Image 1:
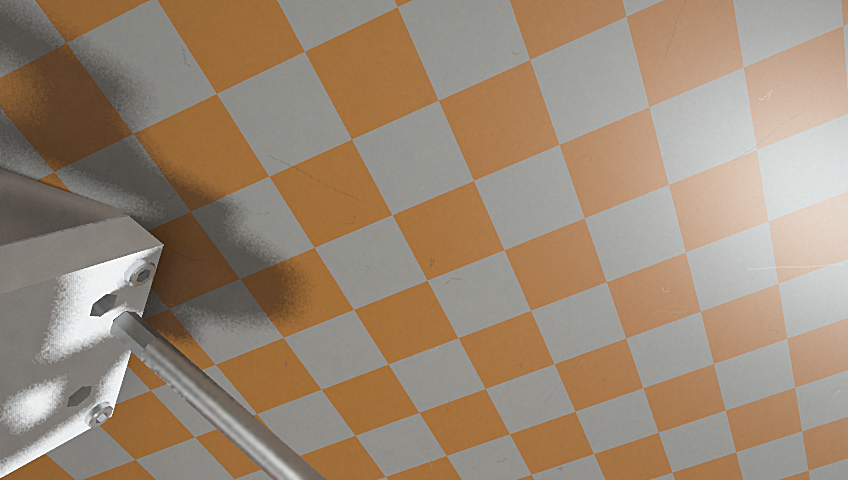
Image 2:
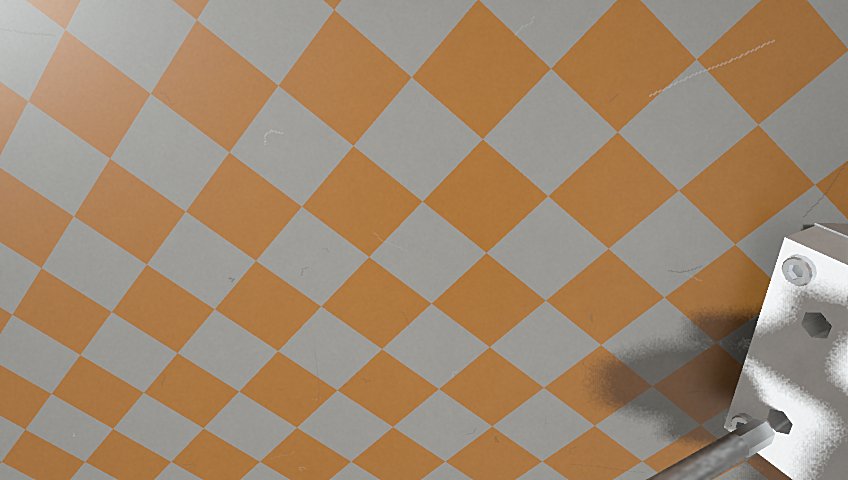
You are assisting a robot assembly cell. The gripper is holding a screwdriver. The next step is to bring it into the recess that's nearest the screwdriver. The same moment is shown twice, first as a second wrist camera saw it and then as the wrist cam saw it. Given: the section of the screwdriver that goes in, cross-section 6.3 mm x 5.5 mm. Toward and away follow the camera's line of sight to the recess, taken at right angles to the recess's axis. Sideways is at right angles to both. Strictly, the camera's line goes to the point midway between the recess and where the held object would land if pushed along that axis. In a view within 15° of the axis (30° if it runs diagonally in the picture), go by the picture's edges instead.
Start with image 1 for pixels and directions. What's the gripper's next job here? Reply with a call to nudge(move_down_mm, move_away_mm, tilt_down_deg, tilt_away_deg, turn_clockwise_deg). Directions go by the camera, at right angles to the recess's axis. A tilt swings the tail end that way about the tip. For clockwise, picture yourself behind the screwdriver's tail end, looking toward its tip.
nudge(0.1, 0.0, 0, 0, 0)
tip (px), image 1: (121, 320)
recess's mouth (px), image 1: (103, 305)
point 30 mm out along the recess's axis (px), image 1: (200, 391)
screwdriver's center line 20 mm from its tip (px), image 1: (186, 378)
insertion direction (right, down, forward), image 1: [-0.79, -0.56, 0.25]
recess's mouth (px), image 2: (779, 421)
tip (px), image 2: (764, 430)
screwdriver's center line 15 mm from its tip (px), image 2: (722, 454)
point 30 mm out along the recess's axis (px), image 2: (694, 470)
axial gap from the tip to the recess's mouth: 6 mm
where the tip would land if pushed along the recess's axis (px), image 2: (779, 421)
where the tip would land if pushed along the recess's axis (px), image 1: (103, 305)

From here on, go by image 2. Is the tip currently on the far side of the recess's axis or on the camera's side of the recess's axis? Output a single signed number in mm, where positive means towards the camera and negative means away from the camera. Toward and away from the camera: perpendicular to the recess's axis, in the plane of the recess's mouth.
0
